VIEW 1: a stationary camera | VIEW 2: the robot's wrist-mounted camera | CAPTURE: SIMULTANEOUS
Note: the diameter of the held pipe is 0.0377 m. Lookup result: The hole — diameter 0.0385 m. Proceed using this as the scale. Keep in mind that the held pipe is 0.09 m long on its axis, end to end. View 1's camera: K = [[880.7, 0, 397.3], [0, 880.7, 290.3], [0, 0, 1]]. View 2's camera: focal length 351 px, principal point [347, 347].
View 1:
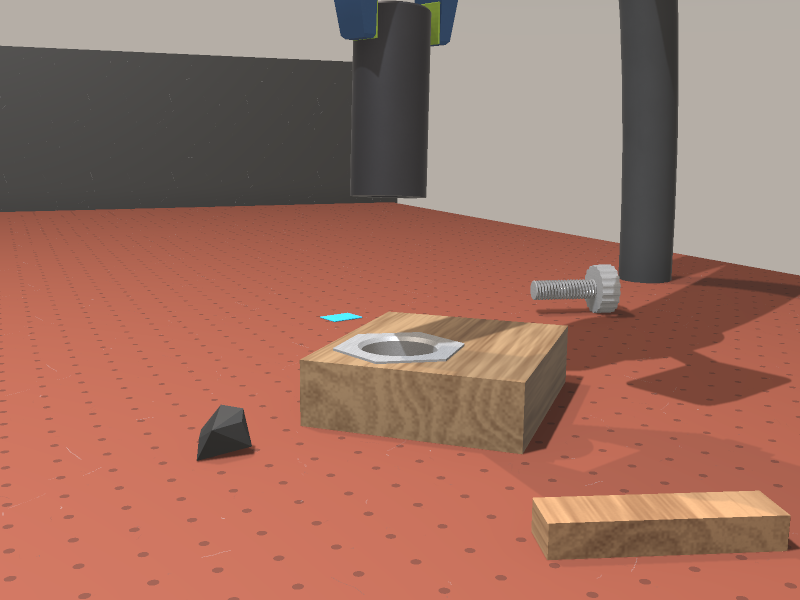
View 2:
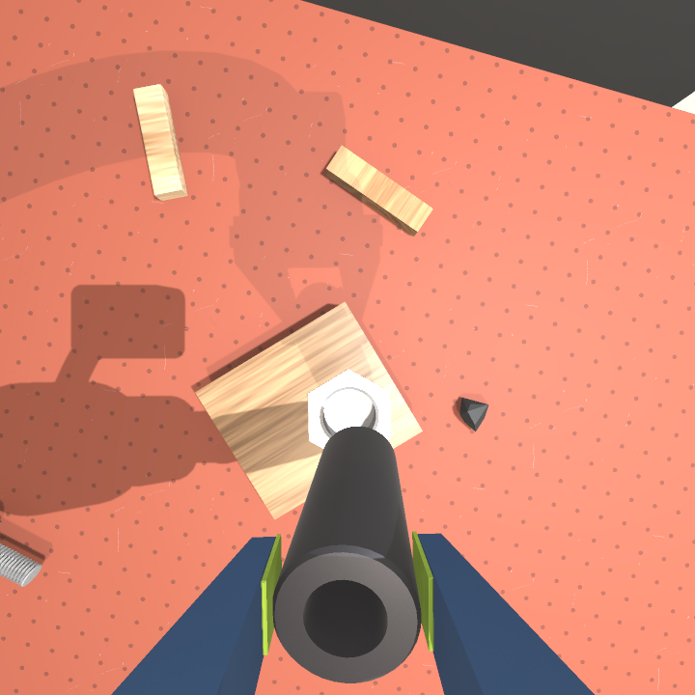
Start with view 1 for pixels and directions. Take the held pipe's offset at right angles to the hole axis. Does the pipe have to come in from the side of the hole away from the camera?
Yes

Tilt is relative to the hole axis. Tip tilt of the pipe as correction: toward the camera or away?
As correction, the tip should be tilted 6° away from the camera.

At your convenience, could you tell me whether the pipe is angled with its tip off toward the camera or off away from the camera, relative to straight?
Toward

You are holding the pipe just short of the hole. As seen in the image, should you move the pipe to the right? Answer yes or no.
Yes
